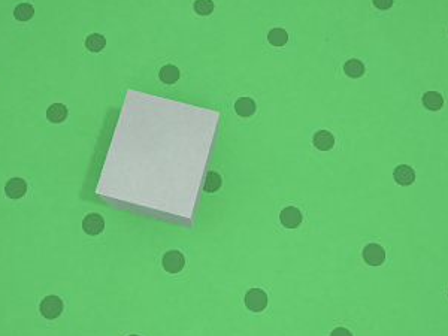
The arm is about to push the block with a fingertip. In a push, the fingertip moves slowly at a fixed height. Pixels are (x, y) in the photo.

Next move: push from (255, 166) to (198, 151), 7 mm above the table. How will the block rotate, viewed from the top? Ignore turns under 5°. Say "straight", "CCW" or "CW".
CCW
